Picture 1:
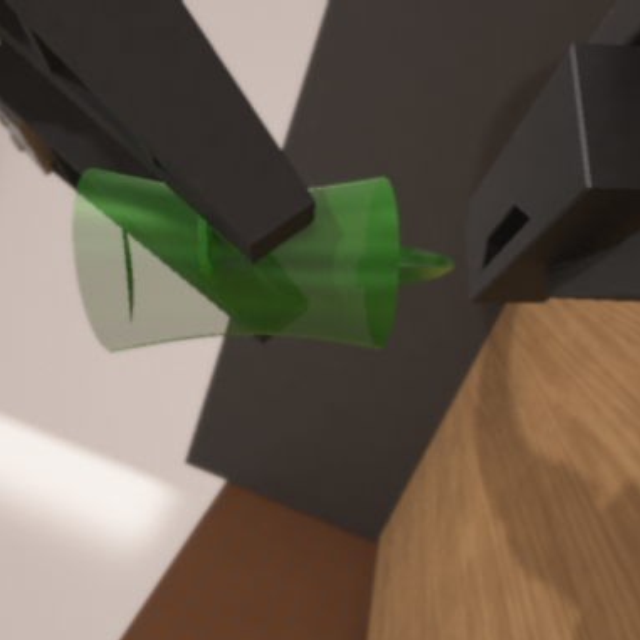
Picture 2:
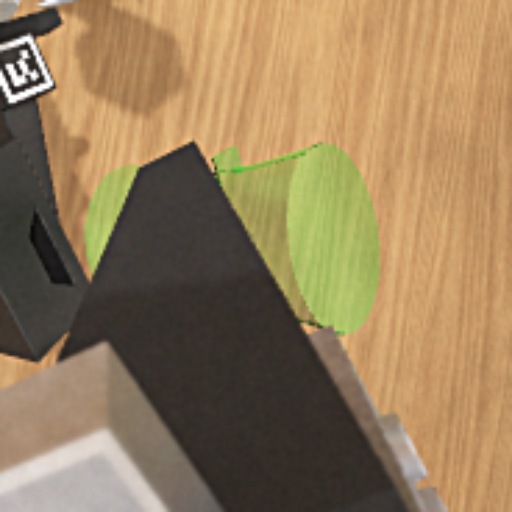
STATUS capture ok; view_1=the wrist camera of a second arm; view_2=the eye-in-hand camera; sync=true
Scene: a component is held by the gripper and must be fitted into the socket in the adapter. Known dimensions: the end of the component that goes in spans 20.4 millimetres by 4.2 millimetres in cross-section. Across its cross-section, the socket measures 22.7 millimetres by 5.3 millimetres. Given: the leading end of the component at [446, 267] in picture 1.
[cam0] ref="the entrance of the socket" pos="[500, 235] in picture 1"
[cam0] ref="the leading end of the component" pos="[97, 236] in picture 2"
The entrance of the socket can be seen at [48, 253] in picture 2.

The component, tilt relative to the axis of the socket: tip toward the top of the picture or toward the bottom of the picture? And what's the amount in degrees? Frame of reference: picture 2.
1.1° down

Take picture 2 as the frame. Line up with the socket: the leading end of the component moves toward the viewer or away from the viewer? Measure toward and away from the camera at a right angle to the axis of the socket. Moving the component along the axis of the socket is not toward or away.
toward

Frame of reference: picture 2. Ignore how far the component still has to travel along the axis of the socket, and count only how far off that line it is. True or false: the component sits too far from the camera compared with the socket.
True

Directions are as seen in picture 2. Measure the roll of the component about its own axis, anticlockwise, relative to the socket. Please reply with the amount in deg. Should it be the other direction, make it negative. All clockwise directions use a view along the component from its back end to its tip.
-11.6

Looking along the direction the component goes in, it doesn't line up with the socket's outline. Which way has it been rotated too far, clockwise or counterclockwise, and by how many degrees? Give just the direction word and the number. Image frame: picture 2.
clockwise 11.6
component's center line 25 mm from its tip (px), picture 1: [315, 266]
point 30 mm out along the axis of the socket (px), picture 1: [349, 233]
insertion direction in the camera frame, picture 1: [0.99, -0.02, 0.12]
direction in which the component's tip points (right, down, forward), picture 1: [0.99, -0.03, 0.14]
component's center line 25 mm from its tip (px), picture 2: [177, 236]
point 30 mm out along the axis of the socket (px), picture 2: [136, 258]
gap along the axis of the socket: 11.7 mm
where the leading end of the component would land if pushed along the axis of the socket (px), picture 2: [66, 236]
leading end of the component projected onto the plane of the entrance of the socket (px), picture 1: [504, 267]

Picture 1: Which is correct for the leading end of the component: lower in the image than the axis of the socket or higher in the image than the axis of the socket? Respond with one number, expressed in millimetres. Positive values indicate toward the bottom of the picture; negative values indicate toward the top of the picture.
6.1
